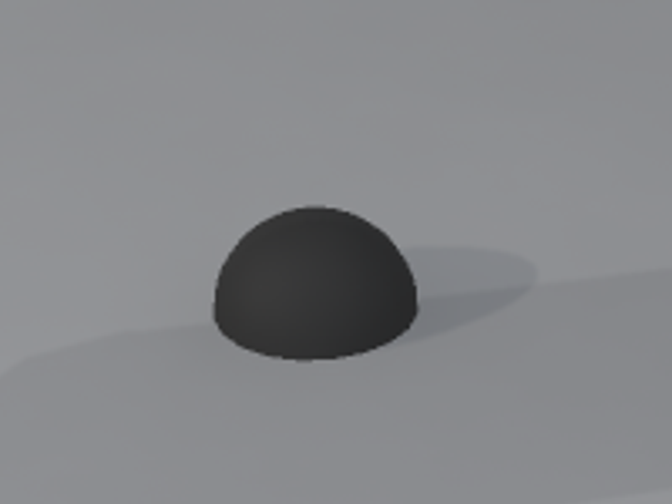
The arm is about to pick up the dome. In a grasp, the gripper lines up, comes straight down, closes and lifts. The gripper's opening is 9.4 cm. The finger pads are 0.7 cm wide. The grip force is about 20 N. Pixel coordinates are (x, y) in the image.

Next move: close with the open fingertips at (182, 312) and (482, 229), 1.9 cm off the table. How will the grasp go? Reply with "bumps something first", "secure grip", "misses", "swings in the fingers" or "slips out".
slips out
